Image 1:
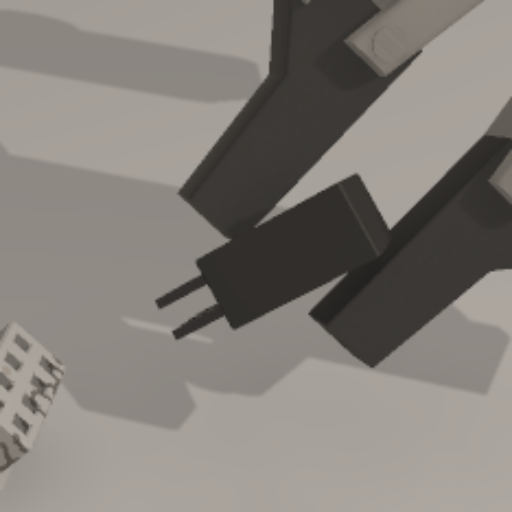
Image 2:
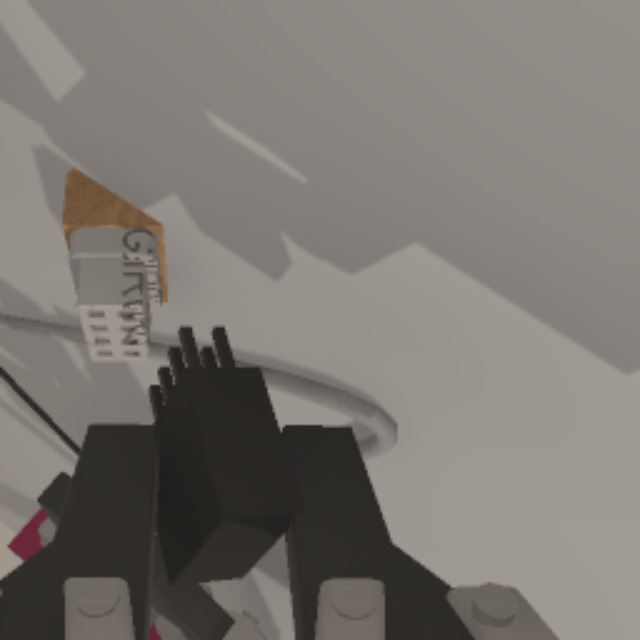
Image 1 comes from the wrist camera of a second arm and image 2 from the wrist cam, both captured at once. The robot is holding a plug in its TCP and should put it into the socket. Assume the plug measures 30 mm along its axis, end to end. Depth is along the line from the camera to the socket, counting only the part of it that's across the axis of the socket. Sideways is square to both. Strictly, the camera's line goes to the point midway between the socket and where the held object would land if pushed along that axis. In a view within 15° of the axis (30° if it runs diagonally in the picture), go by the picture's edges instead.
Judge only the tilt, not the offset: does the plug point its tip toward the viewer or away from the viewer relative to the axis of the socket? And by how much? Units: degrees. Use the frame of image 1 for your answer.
10.4° toward

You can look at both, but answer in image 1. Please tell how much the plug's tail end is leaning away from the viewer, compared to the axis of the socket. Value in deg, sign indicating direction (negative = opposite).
10.4

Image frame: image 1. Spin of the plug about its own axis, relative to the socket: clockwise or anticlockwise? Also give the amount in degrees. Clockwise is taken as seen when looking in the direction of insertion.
19.9° clockwise

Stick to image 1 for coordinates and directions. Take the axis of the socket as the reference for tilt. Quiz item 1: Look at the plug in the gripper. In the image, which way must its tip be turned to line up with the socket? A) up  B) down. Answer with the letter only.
B

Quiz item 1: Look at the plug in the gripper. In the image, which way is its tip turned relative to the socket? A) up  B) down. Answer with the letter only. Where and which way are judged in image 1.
A

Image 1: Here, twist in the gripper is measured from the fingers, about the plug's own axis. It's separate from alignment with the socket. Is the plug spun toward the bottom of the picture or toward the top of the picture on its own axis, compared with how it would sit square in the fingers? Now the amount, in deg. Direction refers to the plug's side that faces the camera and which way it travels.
19.0° up

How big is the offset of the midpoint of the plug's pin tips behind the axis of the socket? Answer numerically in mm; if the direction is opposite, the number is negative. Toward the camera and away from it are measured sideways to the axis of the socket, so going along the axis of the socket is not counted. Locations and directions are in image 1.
23.3

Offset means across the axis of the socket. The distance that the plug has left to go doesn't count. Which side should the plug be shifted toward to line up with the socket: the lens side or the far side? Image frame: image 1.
the lens side
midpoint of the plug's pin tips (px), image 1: (179, 311)
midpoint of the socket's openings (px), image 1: (22, 381)
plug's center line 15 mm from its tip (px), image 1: (270, 263)
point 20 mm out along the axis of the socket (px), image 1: (118, 301)
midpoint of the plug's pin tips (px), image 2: (184, 359)
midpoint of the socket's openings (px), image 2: (114, 336)
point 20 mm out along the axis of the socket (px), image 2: (108, 444)
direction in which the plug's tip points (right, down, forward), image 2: [-0.22, -0.80, 0.55]
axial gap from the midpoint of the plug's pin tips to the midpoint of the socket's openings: 14.0 mm
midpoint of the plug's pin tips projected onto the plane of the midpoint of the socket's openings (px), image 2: (185, 277)
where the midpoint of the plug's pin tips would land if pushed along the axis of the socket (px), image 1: (115, 362)

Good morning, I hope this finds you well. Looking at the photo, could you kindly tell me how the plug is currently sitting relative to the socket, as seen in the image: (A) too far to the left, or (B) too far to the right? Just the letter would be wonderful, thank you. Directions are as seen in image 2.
B

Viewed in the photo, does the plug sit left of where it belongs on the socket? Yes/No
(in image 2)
No
